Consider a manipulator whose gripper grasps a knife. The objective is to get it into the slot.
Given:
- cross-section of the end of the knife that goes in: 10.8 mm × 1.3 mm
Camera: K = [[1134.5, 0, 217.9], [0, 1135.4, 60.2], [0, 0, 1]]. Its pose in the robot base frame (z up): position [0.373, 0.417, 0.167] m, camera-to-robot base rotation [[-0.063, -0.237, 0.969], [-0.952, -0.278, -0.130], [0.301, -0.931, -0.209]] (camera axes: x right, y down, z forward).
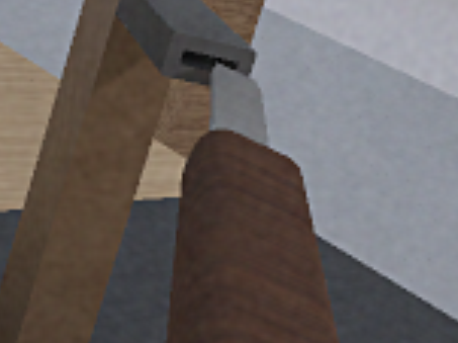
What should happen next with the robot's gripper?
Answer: Swing the knife's rear end 16° right and 5° toward the bottom of the picture, pivoting on its leading end. Turn it 8° counterclockwise, as seen from its rear end. Move the knife 4.8 mm left and 1.4 mm toward the top of the picture. Then push it straight in.
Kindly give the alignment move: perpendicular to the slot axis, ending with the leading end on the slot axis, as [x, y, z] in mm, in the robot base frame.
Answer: [-1.1, 4.9, -0.1]
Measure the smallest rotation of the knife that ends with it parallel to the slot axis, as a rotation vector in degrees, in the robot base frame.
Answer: [0, 1, 17]
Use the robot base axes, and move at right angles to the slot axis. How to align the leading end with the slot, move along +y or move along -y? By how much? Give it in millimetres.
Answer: +y, 4.9 mm
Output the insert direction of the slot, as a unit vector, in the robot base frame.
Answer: [0.97, 0.23, 0.00]
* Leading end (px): (235, 72)
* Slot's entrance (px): (209, 63)
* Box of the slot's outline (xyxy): [179, 49, 239, 77]
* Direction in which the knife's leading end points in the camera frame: [0.00, -0.23, 0.97]
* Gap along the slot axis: 3.5 mm
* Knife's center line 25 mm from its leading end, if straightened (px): (273, 112)
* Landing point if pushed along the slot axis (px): (231, 67)
